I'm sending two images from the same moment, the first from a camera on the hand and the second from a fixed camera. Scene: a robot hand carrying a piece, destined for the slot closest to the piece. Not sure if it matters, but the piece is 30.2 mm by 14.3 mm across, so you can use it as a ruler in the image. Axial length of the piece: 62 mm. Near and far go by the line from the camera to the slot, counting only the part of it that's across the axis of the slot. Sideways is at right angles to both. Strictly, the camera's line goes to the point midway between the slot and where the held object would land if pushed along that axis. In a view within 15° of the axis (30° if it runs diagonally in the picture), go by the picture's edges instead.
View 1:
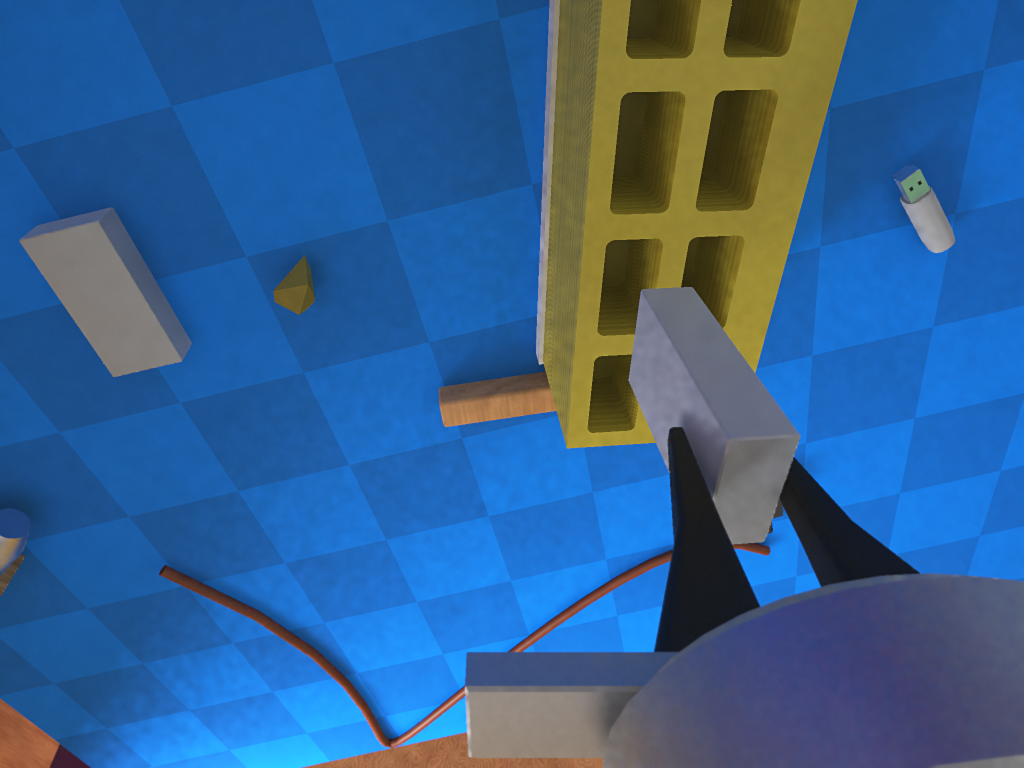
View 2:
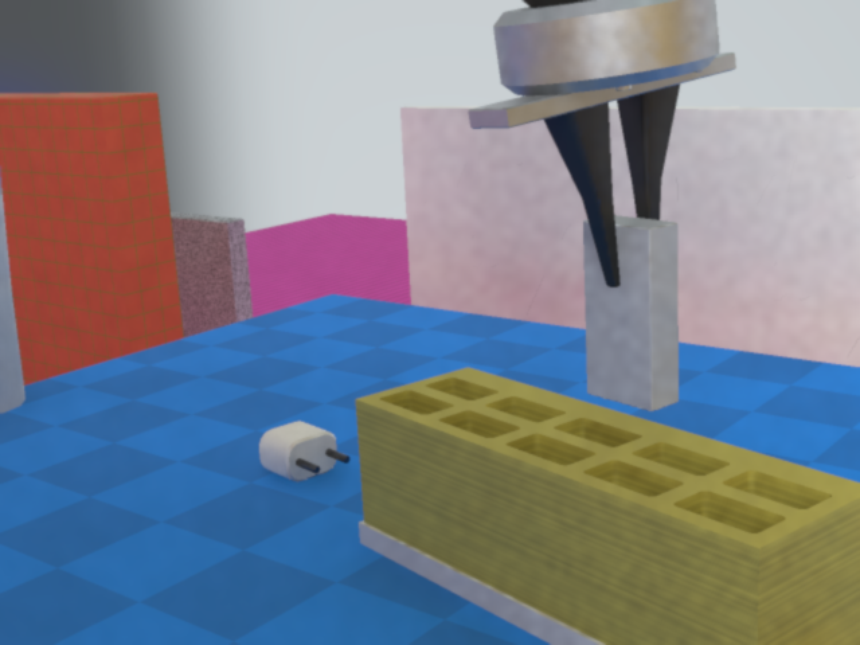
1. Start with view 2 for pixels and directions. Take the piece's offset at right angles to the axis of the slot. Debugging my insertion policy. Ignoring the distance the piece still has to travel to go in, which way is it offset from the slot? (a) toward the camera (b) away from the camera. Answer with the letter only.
b
